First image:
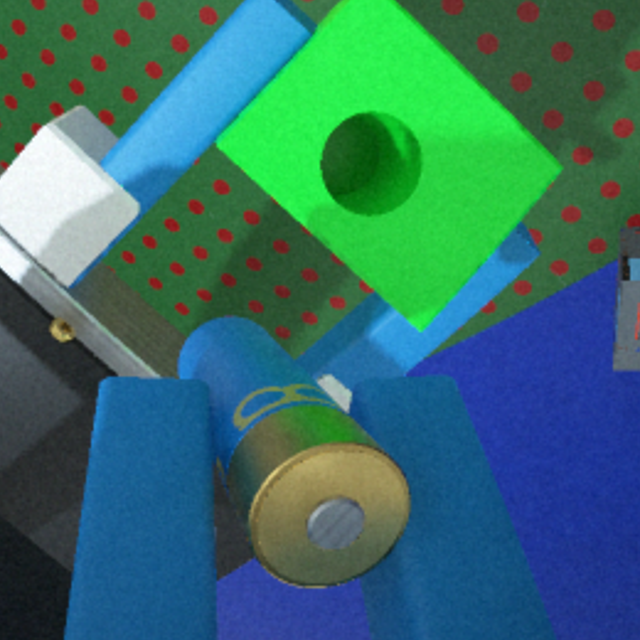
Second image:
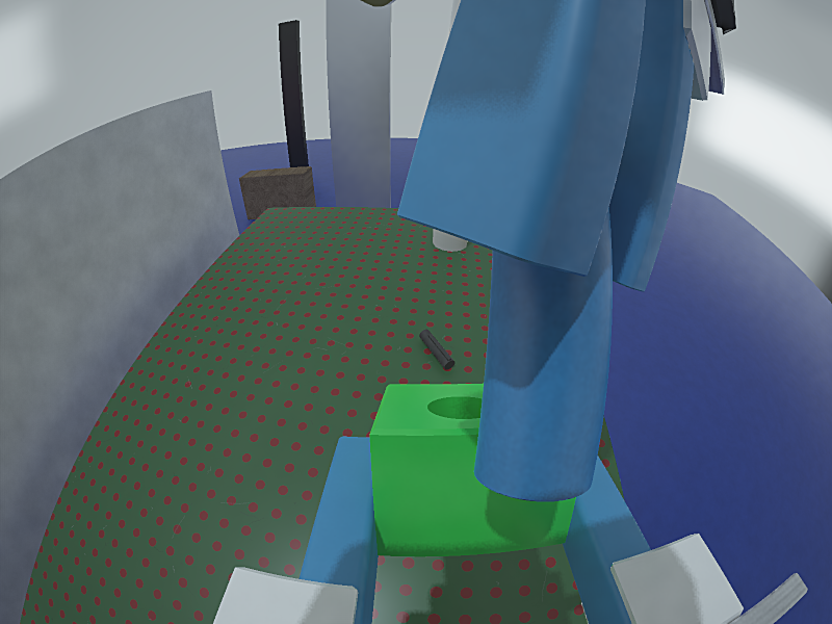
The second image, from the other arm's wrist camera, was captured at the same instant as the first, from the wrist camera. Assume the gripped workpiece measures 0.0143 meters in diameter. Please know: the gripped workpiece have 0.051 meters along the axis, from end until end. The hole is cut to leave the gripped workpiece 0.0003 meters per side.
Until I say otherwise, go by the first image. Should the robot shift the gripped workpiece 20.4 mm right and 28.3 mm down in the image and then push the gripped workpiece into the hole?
Not yet. That move goes the wrong way. Swing the gripped workpiece's back end 8° left and 2° down in the image, pivoting on its leading end. Move the gripped workpiece 20.4 mm right and 28.3 mm up in the image. Then push it straight in.
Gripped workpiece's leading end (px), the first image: (228, 364)
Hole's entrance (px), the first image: (372, 163)
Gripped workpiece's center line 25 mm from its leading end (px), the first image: (267, 423)
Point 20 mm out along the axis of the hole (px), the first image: (407, 174)
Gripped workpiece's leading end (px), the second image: (532, 478)
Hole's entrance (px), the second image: (462, 406)
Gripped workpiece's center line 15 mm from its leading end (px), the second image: (548, 353)
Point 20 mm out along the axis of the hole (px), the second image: (464, 313)
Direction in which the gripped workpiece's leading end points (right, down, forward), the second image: [-0.08, 0.99, -0.07]
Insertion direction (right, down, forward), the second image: [0.00, 1.00, 0.06]
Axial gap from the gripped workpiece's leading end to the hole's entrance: 2.3 mm
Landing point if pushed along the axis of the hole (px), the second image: (530, 494)
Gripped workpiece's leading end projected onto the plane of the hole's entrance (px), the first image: (227, 359)

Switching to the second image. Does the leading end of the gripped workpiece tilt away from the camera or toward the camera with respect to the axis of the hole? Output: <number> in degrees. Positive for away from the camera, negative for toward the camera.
-8

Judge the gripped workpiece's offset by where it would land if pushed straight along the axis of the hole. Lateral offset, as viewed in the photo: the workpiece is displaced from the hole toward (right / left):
Right

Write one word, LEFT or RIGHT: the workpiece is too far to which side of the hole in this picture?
RIGHT
